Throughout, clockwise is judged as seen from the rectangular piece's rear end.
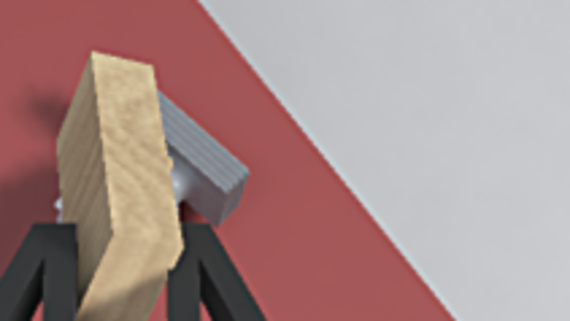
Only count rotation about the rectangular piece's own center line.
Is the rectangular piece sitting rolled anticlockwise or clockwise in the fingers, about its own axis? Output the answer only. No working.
Clockwise
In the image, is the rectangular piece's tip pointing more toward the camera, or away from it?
Away
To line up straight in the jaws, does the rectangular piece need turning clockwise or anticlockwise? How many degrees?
Anticlockwise, 19.0°
